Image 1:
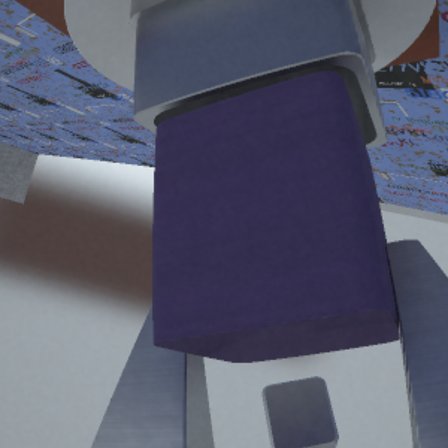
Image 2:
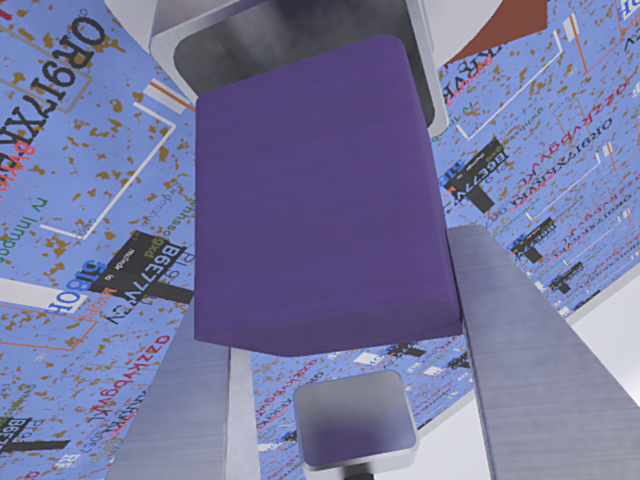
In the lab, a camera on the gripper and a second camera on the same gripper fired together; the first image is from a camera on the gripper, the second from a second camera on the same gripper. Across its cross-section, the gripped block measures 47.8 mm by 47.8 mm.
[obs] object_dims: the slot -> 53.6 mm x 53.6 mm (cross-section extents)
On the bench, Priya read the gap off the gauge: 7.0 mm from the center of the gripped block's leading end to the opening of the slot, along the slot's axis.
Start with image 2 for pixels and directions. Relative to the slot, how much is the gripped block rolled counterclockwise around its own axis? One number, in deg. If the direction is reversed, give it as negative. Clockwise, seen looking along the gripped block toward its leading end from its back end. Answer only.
-1
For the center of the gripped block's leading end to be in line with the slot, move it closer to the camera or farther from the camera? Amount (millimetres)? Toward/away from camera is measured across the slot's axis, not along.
4.1 mm closer
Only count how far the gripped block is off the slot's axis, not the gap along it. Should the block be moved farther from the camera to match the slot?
No
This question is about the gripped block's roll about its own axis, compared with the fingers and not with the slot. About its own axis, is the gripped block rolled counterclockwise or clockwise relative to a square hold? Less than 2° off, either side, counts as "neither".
counterclockwise
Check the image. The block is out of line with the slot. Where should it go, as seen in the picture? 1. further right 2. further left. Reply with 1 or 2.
2
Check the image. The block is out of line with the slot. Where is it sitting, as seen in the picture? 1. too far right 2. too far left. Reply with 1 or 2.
1
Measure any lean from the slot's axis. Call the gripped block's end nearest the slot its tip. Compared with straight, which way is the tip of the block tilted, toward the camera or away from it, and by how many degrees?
Toward the camera, 11°
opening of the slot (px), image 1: [275, 129]
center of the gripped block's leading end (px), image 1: [272, 146]
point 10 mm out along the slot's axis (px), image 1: [279, 161]
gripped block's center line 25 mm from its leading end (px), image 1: [281, 231]
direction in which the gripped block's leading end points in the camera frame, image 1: [-0.08, -0.93, 0.35]
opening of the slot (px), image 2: [315, 93]
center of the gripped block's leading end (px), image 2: [324, 125]
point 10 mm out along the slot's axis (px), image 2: [318, 122]
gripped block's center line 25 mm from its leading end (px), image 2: [333, 216]
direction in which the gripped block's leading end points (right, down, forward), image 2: [-0.08, -0.93, 0.35]
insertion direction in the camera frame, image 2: [-0.07, -0.85, 0.52]
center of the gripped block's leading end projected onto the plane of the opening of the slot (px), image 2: [322, 105]
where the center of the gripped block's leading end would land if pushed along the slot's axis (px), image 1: [270, 123]
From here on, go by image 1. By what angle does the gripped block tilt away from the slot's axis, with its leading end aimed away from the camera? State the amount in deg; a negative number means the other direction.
11
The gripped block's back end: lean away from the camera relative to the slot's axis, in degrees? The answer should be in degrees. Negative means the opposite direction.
-11
